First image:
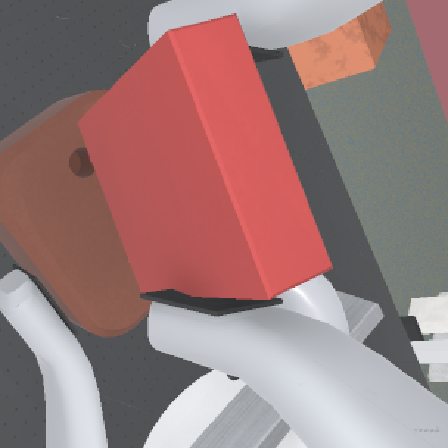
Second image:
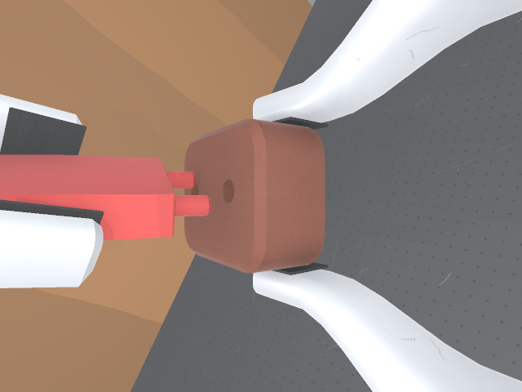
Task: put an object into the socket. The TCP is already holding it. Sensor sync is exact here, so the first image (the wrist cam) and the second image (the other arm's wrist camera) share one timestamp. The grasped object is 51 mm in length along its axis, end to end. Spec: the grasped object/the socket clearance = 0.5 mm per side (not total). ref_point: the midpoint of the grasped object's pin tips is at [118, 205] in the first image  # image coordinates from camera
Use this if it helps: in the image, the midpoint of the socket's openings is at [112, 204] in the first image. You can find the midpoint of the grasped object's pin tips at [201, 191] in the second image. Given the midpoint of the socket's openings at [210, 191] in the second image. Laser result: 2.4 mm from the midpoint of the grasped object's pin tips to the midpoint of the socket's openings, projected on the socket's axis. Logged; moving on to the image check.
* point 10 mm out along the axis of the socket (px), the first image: [136, 207]
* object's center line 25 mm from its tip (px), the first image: [168, 185]
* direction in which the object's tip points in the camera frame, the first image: [-0.37, 0.15, 0.92]
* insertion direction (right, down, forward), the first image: [-0.49, -0.01, 0.87]
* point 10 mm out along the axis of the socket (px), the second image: [171, 191]
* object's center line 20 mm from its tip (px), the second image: [113, 191]
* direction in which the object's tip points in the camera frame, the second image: [0.93, -0.01, 0.36]
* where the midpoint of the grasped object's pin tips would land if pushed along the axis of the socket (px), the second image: [210, 191]
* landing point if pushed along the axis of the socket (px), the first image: [112, 204]
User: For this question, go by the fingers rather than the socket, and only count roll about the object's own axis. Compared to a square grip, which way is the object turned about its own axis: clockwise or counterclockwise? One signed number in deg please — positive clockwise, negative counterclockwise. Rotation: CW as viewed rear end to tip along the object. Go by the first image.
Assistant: -19
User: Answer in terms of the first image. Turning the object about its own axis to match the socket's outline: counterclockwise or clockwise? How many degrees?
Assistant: 19° counterclockwise
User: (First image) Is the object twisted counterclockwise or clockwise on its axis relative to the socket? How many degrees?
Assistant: 19° clockwise
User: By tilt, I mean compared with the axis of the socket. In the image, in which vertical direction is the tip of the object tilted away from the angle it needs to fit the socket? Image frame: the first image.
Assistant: Down
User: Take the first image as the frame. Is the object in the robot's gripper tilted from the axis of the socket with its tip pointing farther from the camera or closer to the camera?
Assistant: farther
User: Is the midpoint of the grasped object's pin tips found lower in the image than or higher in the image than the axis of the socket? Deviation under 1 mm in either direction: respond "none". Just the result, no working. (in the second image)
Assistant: none
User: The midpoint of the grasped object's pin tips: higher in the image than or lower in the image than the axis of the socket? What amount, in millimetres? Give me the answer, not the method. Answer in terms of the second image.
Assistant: 0 mm
